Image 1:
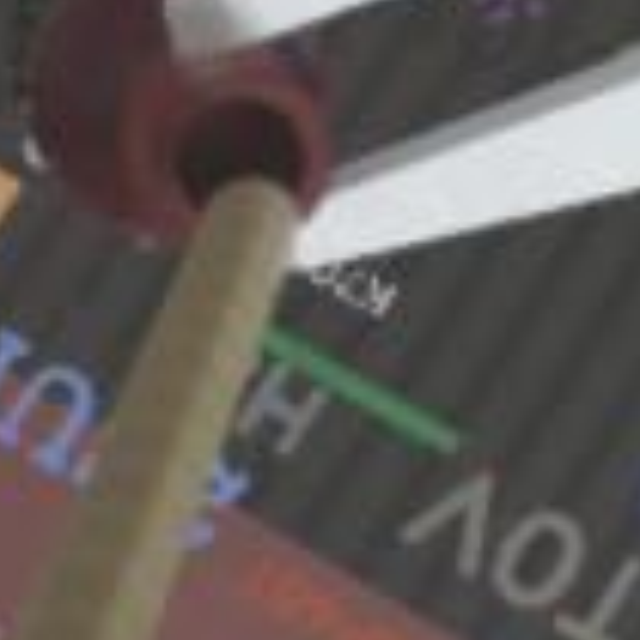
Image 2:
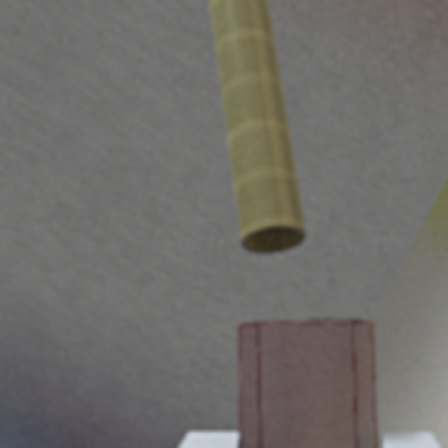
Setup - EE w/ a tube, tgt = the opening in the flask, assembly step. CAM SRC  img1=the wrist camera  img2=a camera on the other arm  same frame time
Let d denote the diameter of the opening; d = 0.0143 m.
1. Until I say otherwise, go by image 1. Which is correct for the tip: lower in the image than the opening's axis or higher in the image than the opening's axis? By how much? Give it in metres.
Lower, 0.0047 m
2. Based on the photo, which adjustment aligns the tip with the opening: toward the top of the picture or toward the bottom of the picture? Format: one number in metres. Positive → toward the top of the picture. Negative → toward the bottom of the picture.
0.0047
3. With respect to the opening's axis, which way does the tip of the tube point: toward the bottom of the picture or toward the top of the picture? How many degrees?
Up, 12 degrees
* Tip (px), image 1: x=252, y=223
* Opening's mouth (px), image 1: x=241, y=162
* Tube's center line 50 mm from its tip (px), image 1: x=171, y=421
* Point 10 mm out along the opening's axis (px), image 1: x=253, y=175
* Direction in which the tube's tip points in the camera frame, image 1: [0.27, -0.43, 0.86]
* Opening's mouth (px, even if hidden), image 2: x=305, y=322
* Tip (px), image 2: x=273, y=239
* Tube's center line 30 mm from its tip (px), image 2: x=249, y=72
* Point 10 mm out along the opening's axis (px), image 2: x=303, y=255
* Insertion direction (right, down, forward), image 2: [0.03, 0.99, -0.11]
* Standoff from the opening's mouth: 0.0126 m
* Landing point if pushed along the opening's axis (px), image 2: x=275, y=324
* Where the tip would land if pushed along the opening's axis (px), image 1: x=237, y=205
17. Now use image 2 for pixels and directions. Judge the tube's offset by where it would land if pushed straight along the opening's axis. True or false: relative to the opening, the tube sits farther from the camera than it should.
True
